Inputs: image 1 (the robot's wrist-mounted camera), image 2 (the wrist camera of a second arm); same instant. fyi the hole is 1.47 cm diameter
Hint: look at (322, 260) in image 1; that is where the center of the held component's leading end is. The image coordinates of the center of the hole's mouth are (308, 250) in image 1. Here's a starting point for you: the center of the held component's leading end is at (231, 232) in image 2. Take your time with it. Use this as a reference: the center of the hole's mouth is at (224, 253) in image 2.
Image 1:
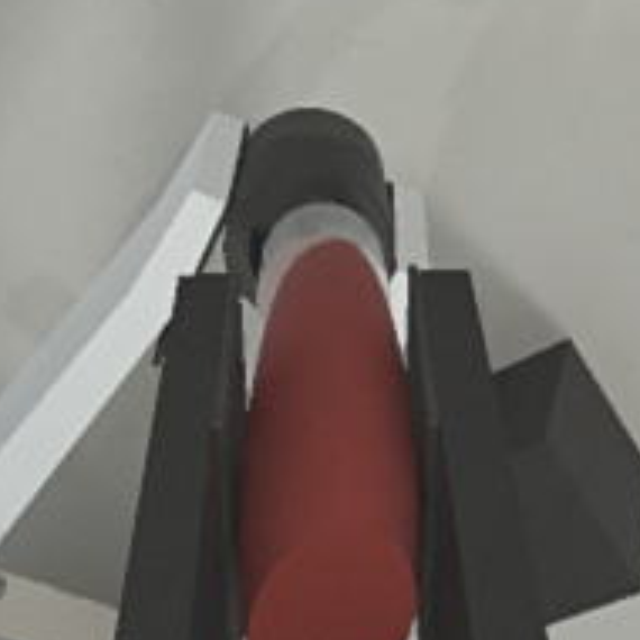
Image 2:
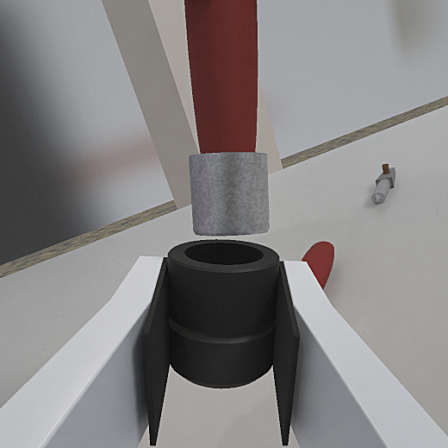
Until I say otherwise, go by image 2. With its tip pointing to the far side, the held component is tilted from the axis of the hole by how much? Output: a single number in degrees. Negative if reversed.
-9

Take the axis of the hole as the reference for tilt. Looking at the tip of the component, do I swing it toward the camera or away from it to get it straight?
Away

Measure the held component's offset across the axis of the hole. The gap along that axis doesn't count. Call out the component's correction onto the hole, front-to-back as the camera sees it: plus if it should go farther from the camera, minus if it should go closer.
-1 mm

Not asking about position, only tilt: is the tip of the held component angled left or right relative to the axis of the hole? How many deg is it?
4° right

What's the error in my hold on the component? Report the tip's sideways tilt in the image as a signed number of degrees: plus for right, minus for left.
4°

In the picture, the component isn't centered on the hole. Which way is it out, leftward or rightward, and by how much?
Rightward, 1 mm

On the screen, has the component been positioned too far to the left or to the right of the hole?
It has been positioned too far to the right.

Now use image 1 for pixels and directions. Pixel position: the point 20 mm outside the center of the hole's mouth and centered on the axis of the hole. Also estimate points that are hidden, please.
(308, 339)

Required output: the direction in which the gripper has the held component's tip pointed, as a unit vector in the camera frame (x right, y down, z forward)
[0.01, -0.16, 0.99]

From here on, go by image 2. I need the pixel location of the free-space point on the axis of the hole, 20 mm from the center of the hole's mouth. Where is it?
(226, 140)

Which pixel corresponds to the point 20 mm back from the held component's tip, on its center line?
(226, 118)

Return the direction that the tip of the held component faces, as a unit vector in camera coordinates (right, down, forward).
[0.03, 0.97, 0.23]

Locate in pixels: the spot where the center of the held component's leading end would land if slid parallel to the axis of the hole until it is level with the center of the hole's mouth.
(231, 251)

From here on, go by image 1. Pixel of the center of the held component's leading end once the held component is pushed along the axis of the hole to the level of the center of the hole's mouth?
(322, 246)
